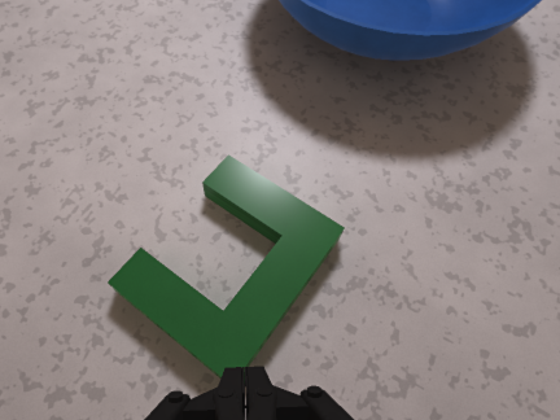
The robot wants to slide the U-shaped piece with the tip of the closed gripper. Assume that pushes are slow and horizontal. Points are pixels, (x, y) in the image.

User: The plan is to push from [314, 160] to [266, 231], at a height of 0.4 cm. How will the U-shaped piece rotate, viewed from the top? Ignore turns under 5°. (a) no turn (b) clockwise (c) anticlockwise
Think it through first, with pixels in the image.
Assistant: In the image, it goes mostly down.
The center of mass is at [240, 266].
The push's line passes through the center of mass.
Pushing down, through the center of mass, slides it with almost no turn.
Answer: a
